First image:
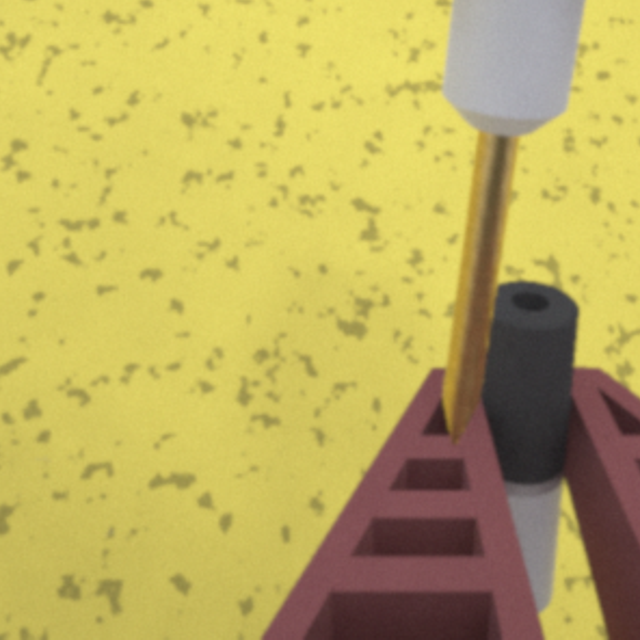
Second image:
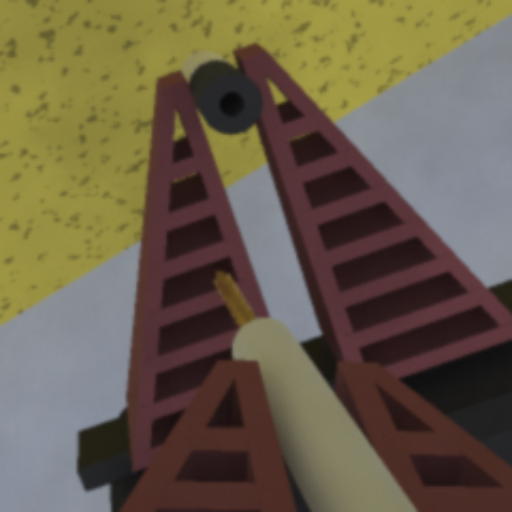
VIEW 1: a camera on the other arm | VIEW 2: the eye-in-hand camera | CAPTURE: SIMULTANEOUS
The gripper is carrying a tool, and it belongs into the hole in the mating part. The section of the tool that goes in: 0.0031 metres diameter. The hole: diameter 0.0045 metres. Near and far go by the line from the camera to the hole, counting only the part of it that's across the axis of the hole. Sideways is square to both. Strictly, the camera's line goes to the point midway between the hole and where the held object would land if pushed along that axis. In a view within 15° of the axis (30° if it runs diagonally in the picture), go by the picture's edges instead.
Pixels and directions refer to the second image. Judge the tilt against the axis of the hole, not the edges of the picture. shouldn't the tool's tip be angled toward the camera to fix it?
no
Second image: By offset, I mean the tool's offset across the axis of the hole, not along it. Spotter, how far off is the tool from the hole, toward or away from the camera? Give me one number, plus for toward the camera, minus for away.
-25 mm
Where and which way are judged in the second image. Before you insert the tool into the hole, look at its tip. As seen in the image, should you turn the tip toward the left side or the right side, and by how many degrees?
The right side, 4 degrees
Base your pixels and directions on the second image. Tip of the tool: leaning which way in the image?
Left
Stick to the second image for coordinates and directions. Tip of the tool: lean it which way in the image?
Right
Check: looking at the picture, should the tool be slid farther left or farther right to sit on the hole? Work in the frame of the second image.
Farther right
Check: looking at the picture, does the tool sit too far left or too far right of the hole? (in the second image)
Too far left
